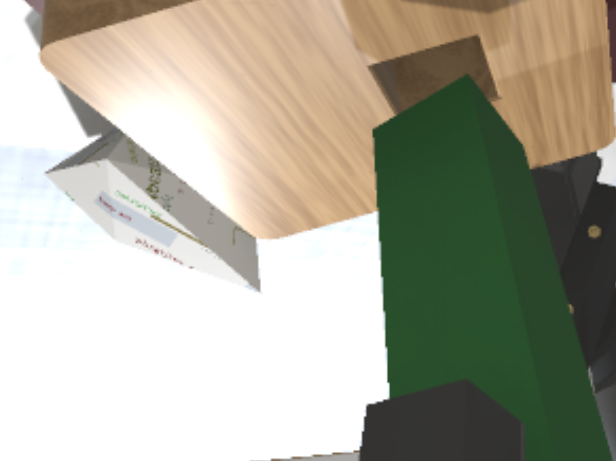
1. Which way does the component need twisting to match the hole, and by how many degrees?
Clockwise, 16°
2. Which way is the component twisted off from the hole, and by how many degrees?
Counterclockwise, 16°
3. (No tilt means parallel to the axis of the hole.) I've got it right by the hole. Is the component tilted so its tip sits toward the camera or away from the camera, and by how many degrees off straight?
Tip away from the camera, 18°
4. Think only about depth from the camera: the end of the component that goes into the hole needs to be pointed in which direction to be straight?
Toward the camera
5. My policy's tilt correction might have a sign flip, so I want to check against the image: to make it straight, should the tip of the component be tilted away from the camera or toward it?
The tip should be tilted toward the camera.
